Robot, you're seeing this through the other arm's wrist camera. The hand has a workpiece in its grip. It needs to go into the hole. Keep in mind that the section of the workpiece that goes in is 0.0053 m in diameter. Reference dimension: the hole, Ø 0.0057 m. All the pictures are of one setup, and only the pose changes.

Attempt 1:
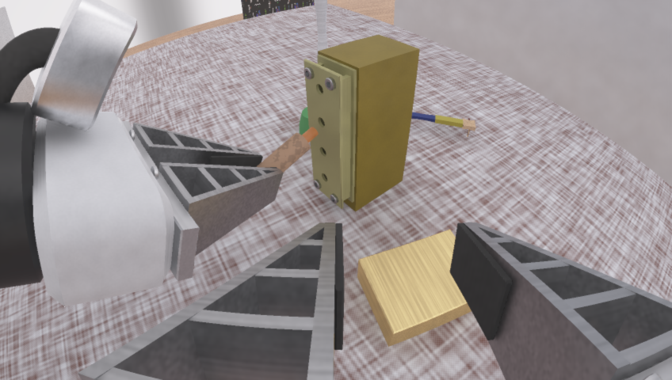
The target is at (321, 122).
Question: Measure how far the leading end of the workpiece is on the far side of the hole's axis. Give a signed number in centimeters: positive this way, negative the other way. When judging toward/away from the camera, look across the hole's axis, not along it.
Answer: 0.24
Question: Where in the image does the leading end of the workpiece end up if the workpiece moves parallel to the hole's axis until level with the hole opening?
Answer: (321, 127)
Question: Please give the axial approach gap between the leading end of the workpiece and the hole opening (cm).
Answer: 0.43 cm

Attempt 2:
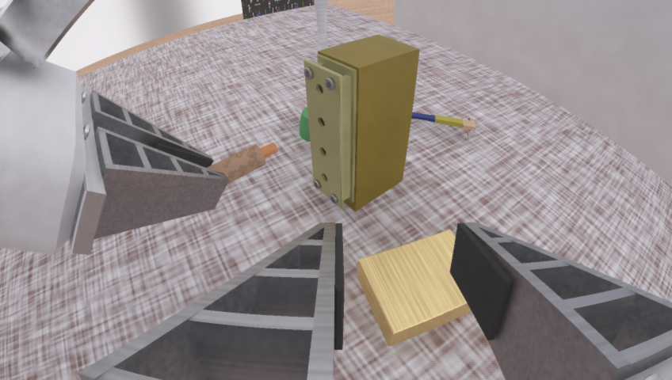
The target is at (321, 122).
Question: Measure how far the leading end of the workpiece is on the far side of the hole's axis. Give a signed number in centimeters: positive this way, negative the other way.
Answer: -0.06
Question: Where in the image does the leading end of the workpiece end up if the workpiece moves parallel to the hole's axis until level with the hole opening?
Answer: (322, 124)
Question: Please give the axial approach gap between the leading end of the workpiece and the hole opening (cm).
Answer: 2.92 cm

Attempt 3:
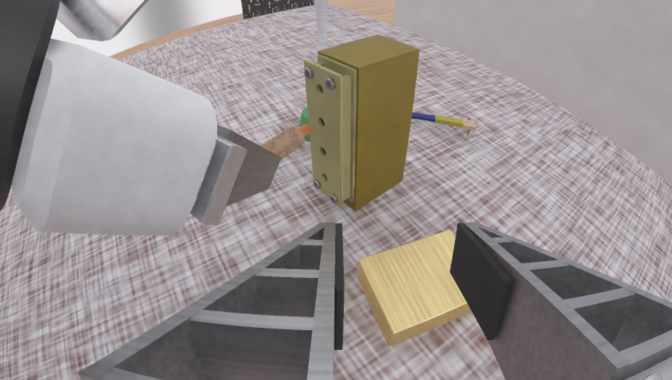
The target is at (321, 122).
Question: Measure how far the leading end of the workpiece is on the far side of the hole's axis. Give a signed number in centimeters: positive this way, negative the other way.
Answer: 0.14
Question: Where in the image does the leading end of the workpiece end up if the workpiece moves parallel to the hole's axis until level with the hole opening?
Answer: (320, 122)
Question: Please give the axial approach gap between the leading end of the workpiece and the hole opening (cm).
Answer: 0.77 cm

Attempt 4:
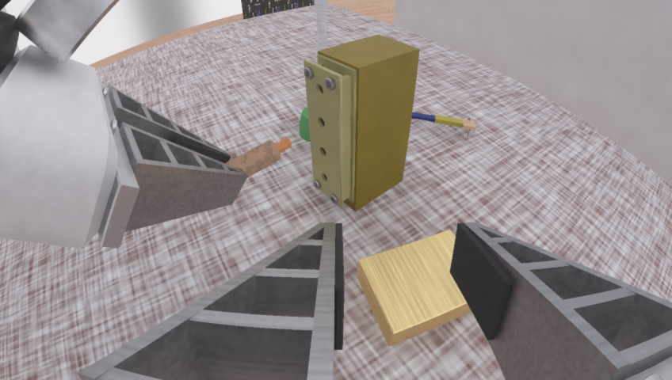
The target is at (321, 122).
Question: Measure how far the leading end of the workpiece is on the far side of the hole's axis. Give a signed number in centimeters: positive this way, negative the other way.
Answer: 0.14
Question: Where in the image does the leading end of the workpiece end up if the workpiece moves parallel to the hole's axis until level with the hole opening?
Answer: (321, 126)
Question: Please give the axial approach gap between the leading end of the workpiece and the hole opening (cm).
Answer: 2.08 cm

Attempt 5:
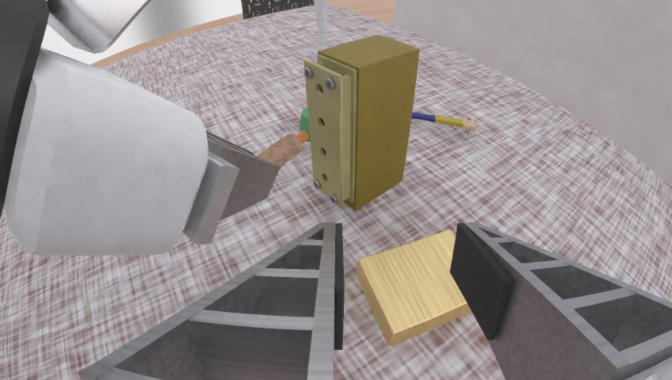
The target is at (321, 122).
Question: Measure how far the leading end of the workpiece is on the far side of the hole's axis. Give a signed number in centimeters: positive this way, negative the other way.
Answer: 0.17
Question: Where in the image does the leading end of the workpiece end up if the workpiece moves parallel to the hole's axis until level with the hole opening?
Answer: (321, 127)
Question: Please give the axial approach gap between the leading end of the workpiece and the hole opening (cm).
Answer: 1.07 cm

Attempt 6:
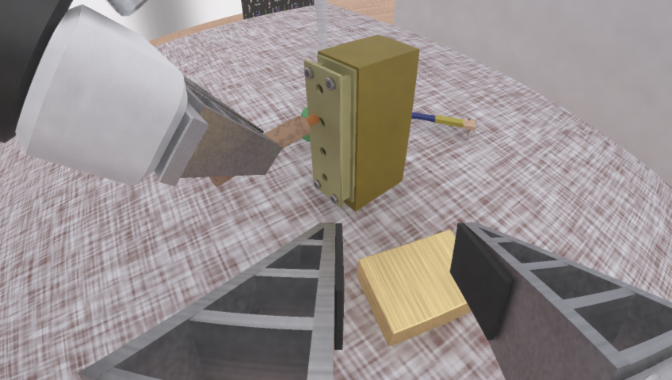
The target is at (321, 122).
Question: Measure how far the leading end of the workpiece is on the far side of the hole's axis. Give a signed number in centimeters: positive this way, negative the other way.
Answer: 0.24
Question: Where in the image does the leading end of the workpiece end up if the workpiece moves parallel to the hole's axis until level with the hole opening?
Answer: (316, 117)
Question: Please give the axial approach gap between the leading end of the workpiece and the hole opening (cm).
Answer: 0.03 cm

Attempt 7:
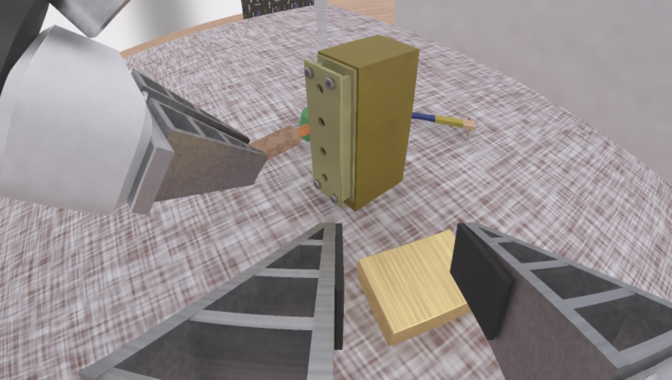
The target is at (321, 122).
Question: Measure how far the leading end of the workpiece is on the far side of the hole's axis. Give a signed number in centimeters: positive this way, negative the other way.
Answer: 0.00
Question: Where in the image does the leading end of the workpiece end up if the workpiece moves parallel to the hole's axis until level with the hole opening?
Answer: (321, 122)
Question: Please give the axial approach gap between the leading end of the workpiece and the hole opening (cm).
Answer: 0.86 cm

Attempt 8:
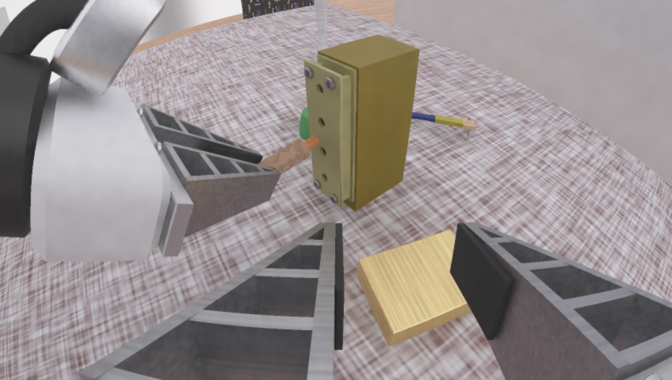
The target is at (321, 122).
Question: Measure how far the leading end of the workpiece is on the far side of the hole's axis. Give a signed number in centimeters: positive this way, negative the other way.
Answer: 0.62
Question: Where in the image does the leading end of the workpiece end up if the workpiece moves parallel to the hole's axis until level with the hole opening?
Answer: (321, 137)
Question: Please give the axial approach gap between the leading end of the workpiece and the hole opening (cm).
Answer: 0.35 cm
